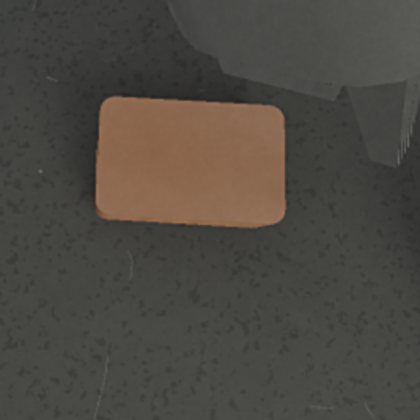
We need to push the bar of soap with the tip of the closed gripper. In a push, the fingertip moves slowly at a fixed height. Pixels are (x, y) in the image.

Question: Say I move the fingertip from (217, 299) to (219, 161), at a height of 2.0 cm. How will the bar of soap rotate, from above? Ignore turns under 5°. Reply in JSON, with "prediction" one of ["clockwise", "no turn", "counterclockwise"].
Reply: {"prediction": "counterclockwise"}
